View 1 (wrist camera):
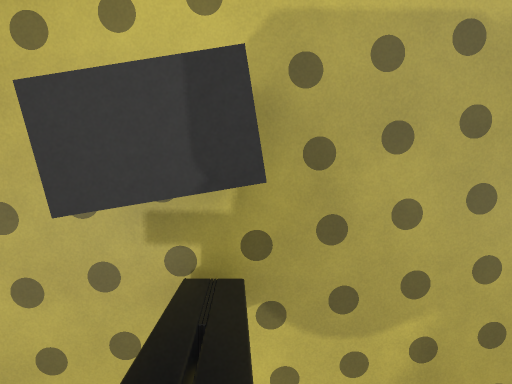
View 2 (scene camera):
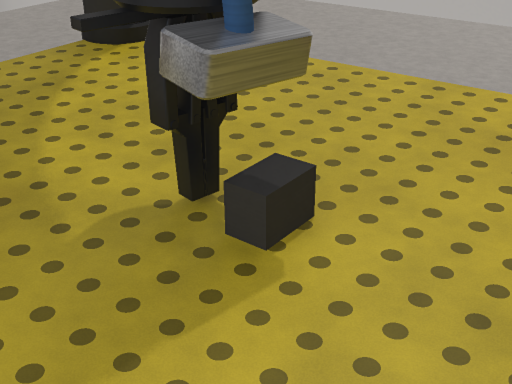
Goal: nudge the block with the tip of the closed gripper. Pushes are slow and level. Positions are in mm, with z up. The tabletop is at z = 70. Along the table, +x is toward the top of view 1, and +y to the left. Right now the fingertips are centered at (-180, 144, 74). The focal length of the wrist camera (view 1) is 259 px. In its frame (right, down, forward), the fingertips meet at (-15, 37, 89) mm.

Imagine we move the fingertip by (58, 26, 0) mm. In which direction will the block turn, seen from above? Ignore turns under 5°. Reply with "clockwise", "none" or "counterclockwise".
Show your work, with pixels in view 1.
The push goes from (213, 298) to (125, 125).
In view 1, it goes mostly up.
The center of mass is at (168, 138). Projected to the push's height, it's at (180, 141).
The push's line passes left of the center of mass.
Pushing up, left of the center of mass, turns it clockwise.
Answer: clockwise
